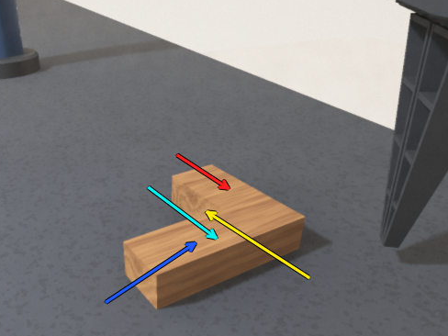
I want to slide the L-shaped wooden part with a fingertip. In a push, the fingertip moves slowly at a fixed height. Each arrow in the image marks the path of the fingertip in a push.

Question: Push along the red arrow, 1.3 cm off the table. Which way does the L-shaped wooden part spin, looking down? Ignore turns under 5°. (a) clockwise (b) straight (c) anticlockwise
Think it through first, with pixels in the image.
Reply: The push goes from (177, 155) to (227, 188).
In the image, it goes mostly right.
The center of mass is at (215, 227). Projected to the push's height, it's at (216, 220).
The push's line passes above the center of mass.
Pushing right, above the center of mass, turns it clockwise.
Answer: a
